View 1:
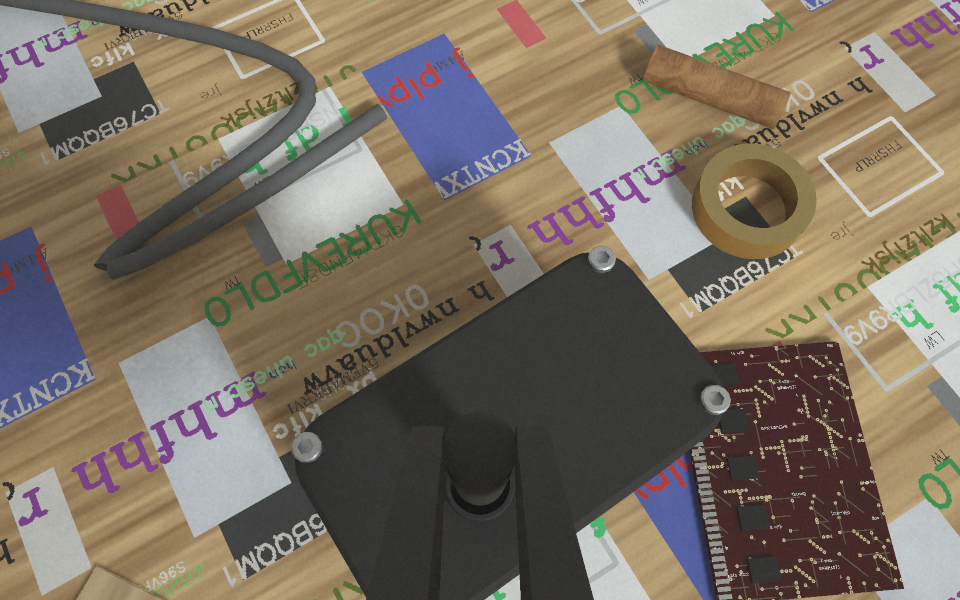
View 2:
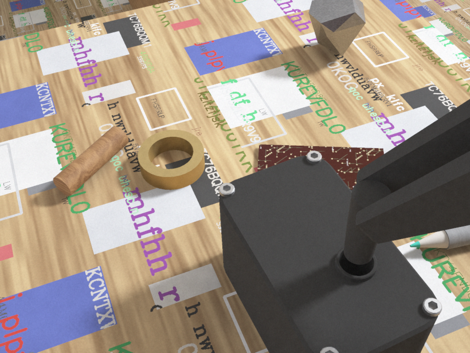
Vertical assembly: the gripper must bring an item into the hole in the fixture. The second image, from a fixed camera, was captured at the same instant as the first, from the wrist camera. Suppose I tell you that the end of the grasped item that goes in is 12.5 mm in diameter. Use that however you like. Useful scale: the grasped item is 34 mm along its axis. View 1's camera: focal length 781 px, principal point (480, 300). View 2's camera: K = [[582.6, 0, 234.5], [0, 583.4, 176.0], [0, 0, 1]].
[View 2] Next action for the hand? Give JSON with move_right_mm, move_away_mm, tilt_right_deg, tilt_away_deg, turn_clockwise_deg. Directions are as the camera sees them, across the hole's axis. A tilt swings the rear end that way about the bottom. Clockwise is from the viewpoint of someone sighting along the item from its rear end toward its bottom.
{"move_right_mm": 0.1, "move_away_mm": 0.0, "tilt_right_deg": 0, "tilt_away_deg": 0, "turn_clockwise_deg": 0}

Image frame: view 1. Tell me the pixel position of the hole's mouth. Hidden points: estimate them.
(479, 483)

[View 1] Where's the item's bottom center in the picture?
(480, 479)

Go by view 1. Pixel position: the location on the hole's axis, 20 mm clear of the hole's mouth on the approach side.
(479, 468)

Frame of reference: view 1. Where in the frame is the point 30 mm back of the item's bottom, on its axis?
(480, 452)

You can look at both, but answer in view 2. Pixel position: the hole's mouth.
(356, 261)

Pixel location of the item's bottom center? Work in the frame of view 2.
(358, 252)

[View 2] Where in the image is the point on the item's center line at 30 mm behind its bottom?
(370, 201)

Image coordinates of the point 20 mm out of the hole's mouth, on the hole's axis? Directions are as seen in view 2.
(363, 229)

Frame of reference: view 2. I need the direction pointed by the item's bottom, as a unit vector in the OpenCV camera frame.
[0.02, 0.67, 0.74]

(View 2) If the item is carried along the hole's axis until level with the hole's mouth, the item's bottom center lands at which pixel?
(356, 260)

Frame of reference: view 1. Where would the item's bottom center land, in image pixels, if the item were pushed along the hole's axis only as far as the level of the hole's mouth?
(480, 483)
